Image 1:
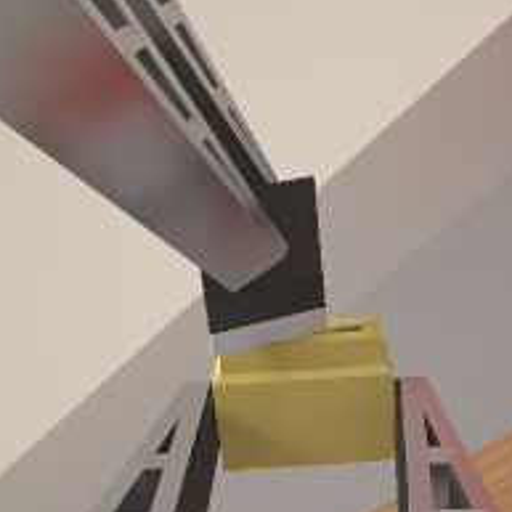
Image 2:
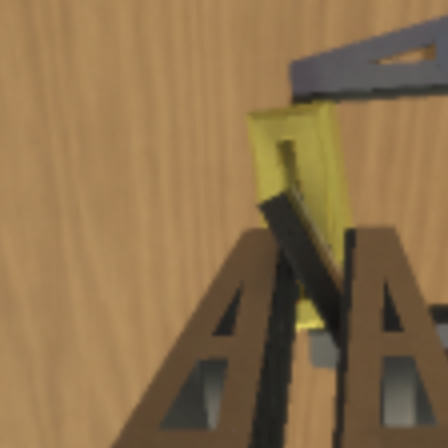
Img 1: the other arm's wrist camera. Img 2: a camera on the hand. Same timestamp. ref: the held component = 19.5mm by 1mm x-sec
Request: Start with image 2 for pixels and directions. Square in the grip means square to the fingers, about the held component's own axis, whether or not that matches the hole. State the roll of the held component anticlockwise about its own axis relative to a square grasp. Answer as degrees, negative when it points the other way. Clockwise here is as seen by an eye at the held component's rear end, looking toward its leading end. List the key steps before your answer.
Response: Across its leading end, its midline runs from x=291, y=186 to x=365, y=320
Square in the fingers, that would run from x=326, y=177 to x=330, y=329
So it's rolled about 28° anticlockwise
Final answer: 28
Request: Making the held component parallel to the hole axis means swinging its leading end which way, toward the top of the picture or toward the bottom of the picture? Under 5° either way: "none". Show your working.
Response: Leading end at x=328, y=253
20 mm back along its center line: x=309, y=275
If it were straight, that would be at x=314, y=271
The difference has a component of 4.1 px toward the bottom of the picture
At about 8.9 px/mm, that's 4.1 / 8.9 = 0.5 mm
Its rear end leans asin(0.5 / 20) = 1° that way, so its leading end points toward the top of the picture
Final answer: none
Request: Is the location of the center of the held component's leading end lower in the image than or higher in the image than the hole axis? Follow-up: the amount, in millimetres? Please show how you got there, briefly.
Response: Leading end at x=328, y=253, hole at x=296, y=220
Gap along the axis ≈ 0.2 mm
Pushed straight in, it lands at x=328, y=253
Its miss has a component of 33.0 px toward the bottom of the picture
Scale that way ≈ 7.83 px/mm
Offset = 33.0 / 7.83 = 4.2 mm
Final answer: 4.2 mm lower
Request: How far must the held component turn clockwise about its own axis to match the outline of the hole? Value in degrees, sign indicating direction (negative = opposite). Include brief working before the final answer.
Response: Across its leading end, its midline runs from x=291, y=186 to x=365, y=320
Matched to the hole, that would run from x=317, y=177 to x=339, y=328
So it's rolled about 21° anticlockwise
Final answer: 21
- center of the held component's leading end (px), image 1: x=271, y=341
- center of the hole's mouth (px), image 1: x=300, y=331
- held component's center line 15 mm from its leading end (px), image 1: x=261, y=255
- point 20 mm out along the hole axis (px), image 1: x=291, y=217
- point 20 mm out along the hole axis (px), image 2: x=278, y=233
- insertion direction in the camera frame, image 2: [0.03, -0.01, 1.00]
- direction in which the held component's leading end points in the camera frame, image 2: [0.05, -0.03, 1.00]
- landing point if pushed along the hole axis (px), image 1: x=271, y=343
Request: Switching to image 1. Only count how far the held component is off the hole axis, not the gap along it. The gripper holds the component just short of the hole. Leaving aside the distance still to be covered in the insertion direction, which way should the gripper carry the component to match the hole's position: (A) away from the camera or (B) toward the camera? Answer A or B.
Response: A
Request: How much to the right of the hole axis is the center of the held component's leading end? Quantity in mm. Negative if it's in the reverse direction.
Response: -4.9
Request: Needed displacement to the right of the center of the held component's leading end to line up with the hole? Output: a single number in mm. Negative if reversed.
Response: 4.9
